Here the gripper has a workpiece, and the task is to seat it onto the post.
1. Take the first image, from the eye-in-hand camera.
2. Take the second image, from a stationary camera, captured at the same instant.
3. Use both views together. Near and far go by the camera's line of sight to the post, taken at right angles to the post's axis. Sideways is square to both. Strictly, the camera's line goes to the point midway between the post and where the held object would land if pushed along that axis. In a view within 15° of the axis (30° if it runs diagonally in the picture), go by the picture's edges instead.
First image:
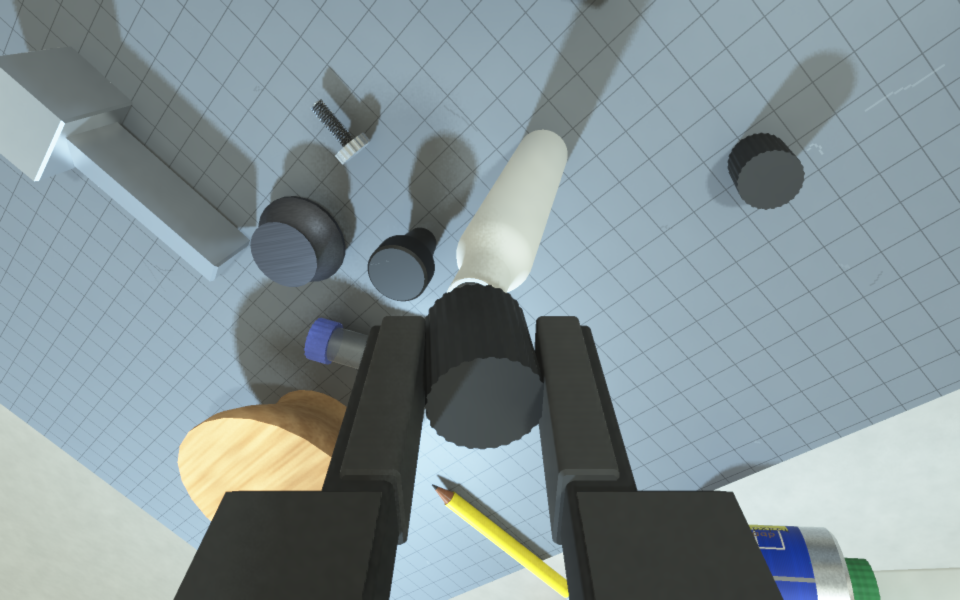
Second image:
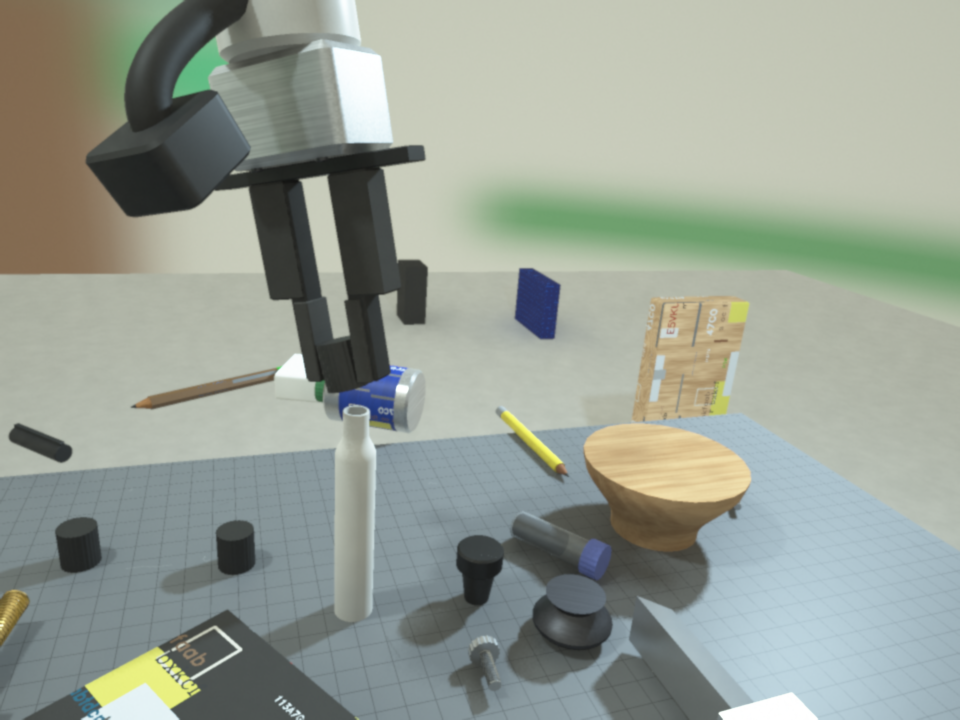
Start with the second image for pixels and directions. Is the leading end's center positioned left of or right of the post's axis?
left
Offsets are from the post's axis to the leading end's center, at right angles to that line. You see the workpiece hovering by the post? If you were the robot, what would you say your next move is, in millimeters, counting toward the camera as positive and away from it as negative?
+0.7 mm
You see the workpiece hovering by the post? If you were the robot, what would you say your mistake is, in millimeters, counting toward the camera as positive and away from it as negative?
-0.7 mm
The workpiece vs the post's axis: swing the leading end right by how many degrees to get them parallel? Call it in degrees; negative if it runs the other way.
-14.1
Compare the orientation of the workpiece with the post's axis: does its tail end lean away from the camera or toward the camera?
away
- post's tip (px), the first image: x=473, y=302
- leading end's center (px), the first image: x=474, y=327
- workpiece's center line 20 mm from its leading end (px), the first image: x=485, y=399
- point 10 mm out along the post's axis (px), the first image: x=460, y=327
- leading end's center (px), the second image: x=349, y=386
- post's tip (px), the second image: x=356, y=410
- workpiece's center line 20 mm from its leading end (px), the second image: x=338, y=343
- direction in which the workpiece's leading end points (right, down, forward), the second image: [0.20, 0.96, 0.18]
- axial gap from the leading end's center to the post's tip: 11.3 mm
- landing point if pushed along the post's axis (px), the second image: x=348, y=410
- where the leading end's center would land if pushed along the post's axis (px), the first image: x=487, y=298
